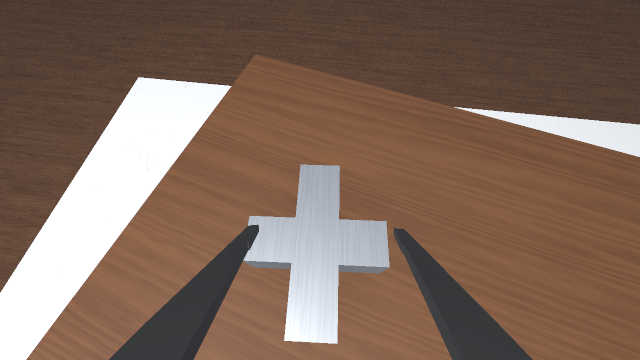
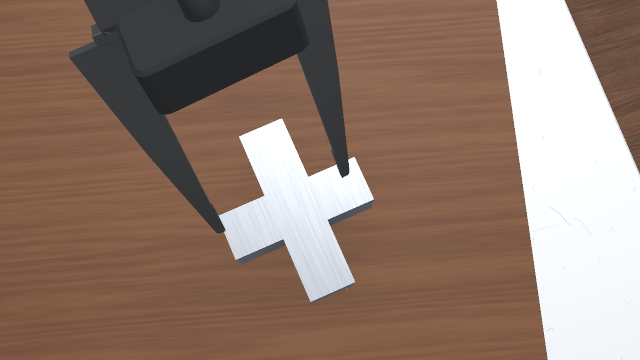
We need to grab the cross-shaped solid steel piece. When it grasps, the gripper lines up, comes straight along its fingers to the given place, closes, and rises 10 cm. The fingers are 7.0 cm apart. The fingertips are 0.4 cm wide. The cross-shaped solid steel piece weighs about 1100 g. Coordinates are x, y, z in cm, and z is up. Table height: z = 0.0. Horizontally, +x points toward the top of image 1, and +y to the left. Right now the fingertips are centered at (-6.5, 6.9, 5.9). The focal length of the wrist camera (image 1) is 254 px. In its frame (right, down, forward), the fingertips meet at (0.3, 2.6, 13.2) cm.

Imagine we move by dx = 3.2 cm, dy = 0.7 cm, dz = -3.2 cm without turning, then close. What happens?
It swings in the fingers, since they grip too far from its center of mass.

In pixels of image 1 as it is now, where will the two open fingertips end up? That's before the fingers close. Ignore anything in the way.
(264, 194) and (366, 196)

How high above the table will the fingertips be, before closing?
2.7 cm

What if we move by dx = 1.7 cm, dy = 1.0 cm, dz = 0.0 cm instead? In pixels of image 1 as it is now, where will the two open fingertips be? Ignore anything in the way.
(244, 197) and (370, 199)

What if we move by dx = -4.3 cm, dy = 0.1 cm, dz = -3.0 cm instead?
(261, 319) and (388, 323)

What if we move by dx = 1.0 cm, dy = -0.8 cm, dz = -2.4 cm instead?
(282, 223) and (395, 225)

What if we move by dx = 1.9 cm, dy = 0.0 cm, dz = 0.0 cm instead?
(262, 194) and (389, 197)

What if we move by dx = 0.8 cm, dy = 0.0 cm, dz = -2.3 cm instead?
(268, 225) and (382, 228)

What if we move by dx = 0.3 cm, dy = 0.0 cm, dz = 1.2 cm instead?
(253, 214) and (399, 217)
